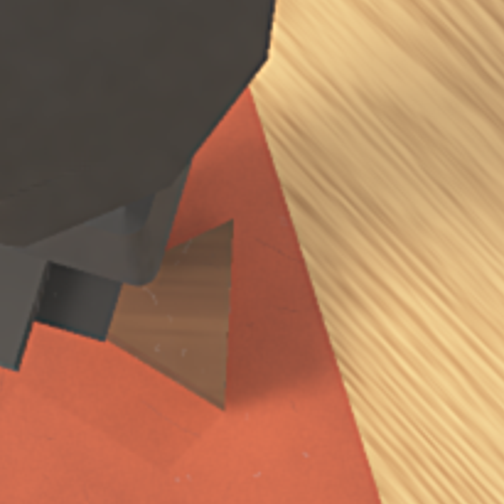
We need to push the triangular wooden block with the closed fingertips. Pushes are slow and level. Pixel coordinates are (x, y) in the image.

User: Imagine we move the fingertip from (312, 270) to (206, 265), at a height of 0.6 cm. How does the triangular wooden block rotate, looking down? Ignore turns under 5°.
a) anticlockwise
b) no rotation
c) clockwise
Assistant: a
